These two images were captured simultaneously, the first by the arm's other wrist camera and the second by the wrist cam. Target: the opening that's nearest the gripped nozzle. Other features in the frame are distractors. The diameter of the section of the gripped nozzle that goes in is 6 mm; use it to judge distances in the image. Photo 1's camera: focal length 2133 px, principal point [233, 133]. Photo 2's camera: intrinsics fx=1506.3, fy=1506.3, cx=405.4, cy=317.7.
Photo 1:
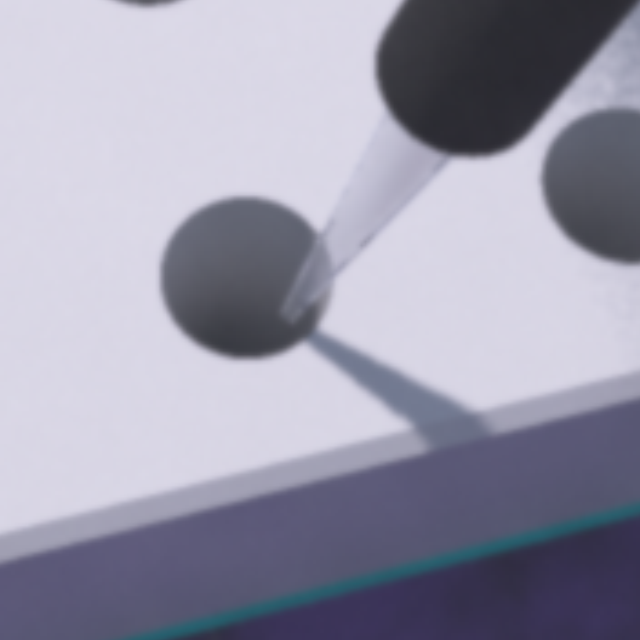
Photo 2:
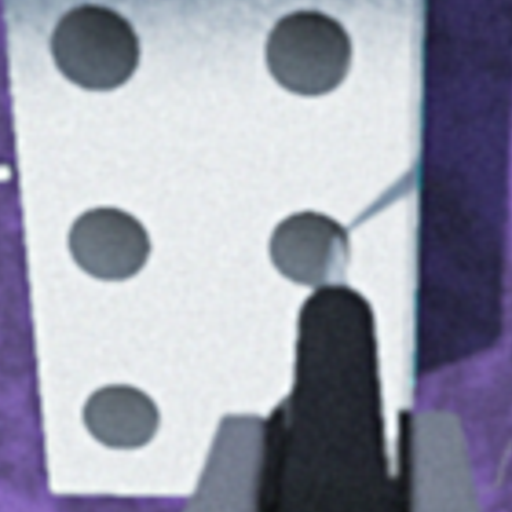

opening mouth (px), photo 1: [246, 276]
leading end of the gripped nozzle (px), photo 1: [289, 313]
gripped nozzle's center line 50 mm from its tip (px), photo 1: [502, 18]
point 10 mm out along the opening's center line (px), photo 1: [252, 229]
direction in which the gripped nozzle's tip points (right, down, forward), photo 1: [-0.21, 0.40, 0.89]
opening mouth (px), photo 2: [309, 249]
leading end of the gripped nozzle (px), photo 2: [335, 240]
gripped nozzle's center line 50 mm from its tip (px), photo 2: [336, 340]
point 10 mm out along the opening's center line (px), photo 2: [305, 276]
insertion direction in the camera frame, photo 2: [0.00, -0.45, 0.89]
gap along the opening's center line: 1.2 mm
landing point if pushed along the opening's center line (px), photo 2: [336, 236]
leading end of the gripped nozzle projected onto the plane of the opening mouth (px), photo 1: [288, 319]
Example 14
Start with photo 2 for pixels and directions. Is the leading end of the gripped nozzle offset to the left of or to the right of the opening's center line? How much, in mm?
right, 3.8 mm
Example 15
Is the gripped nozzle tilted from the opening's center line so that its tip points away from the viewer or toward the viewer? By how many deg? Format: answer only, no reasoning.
away, 10°
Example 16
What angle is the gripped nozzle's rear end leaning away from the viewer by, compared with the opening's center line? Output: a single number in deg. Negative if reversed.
-10
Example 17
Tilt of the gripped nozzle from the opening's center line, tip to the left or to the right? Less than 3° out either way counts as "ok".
ok
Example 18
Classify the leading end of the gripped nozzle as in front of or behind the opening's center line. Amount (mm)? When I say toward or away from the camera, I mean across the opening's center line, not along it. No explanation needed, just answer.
in front, 2.6 mm
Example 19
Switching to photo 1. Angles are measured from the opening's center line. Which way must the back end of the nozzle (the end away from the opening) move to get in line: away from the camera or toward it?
Toward it
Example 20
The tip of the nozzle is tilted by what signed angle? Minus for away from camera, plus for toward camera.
+2°
